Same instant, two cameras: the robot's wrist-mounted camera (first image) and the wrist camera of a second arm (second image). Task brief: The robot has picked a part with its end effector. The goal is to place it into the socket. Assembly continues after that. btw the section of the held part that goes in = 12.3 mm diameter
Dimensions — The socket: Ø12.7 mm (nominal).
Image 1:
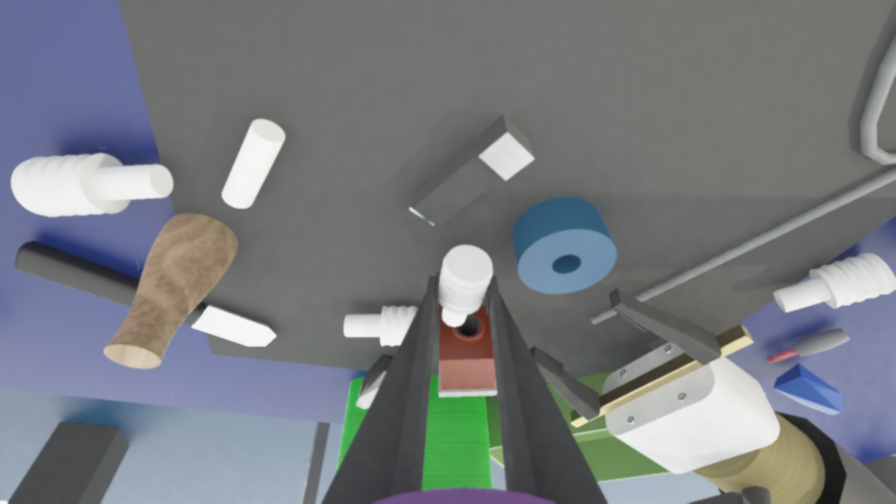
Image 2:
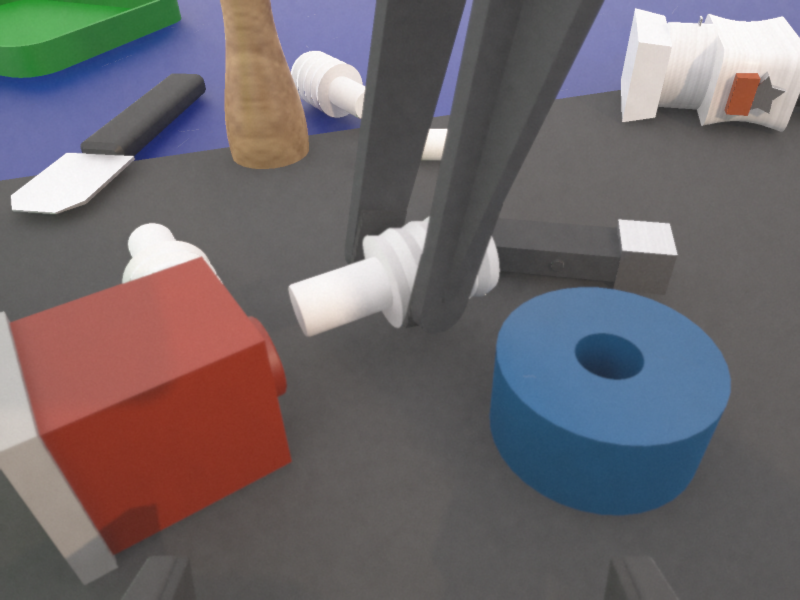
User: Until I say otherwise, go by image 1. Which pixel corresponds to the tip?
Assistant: (453, 316)

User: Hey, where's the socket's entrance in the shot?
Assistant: (468, 325)

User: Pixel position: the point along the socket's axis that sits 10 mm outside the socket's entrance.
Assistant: (468, 315)

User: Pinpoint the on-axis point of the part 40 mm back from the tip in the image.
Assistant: (466, 271)

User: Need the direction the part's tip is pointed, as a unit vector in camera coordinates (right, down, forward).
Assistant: [-0.16, 0.65, 0.74]

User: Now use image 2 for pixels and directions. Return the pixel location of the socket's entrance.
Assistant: (268, 354)

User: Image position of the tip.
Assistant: (297, 311)

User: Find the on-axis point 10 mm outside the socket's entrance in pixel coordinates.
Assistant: (311, 336)

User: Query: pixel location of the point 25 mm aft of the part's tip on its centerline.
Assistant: (399, 276)

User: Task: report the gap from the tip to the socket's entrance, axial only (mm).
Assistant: 10.9 mm

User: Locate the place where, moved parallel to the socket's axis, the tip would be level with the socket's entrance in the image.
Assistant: (252, 330)

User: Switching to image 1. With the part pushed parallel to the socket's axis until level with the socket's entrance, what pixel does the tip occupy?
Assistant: (453, 327)

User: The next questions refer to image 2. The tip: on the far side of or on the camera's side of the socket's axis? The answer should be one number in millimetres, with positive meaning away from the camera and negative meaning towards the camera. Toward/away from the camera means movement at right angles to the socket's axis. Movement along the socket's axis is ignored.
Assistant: 5.3

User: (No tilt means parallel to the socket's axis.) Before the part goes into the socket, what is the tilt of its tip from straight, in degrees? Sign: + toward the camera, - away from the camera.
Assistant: -9°

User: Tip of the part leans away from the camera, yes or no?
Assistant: Yes

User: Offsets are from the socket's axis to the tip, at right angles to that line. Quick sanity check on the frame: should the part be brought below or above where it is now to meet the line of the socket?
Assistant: Below

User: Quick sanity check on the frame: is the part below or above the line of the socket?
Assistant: Above

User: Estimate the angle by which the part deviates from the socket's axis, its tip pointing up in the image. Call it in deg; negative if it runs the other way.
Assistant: 3

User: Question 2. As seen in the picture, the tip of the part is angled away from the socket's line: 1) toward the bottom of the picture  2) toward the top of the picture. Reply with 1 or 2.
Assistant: 2
